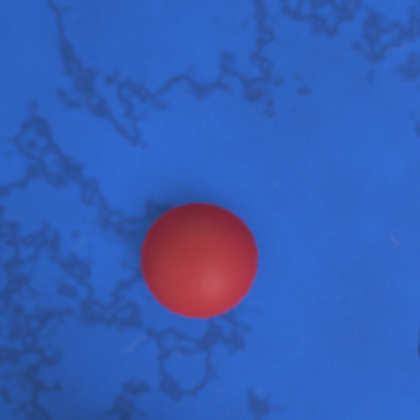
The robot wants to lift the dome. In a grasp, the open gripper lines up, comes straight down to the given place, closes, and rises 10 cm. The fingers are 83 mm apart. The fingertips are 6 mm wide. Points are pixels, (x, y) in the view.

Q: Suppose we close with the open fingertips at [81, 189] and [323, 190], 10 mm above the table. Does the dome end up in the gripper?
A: No
